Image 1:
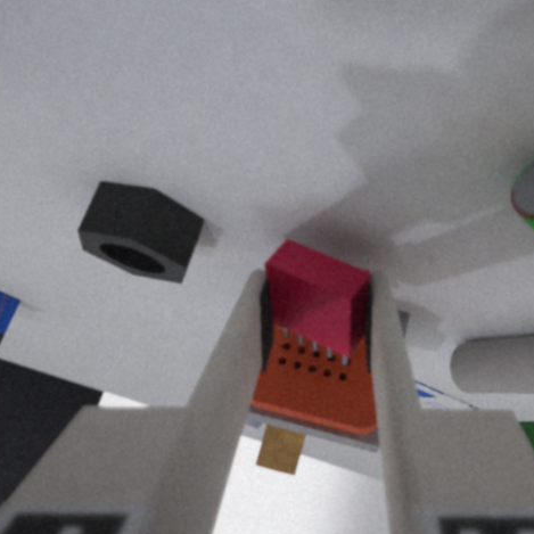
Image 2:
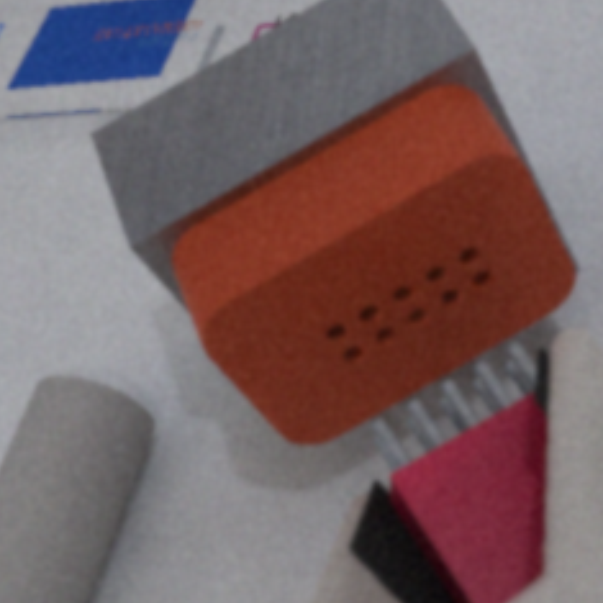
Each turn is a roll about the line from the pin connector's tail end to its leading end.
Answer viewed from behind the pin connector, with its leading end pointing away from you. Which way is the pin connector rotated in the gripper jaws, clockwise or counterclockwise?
Clockwise
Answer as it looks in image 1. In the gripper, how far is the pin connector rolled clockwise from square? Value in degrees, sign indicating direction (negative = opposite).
29.0
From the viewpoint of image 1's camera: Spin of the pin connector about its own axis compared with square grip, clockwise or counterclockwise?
Clockwise
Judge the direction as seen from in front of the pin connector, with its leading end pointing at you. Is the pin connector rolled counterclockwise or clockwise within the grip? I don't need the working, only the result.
Counterclockwise
